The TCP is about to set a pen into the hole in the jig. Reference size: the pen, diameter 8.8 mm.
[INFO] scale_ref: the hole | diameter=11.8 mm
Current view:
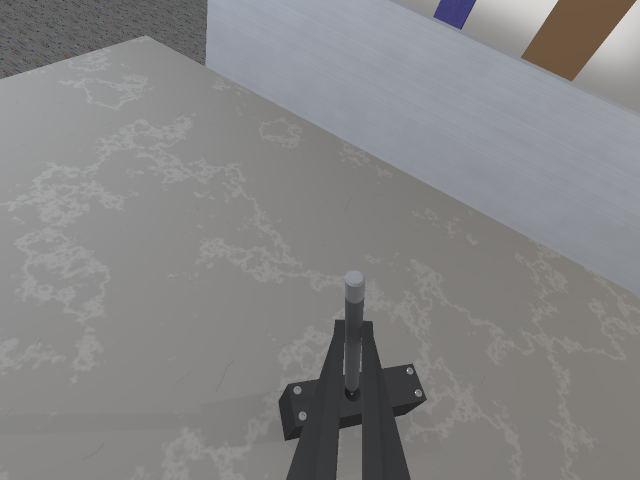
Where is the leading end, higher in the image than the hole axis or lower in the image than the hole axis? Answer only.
Lower
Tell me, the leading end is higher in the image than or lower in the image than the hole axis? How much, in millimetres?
3.8 mm lower
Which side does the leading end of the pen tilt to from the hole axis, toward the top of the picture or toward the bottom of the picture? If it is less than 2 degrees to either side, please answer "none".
none
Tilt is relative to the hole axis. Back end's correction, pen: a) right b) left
a
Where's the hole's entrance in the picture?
(352, 392)
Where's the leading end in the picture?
(351, 394)
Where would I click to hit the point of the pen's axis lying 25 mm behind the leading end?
(352, 379)
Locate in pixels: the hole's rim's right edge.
(360, 393)
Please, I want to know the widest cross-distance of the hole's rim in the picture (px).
18
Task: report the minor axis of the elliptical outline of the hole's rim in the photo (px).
15
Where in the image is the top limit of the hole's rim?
(352, 384)
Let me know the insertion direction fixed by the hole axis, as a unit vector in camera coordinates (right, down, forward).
[-0.26, 0.63, 0.73]
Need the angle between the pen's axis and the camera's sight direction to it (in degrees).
19.7
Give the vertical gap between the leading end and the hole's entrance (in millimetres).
7.8
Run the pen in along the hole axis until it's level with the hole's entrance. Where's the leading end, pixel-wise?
(348, 397)
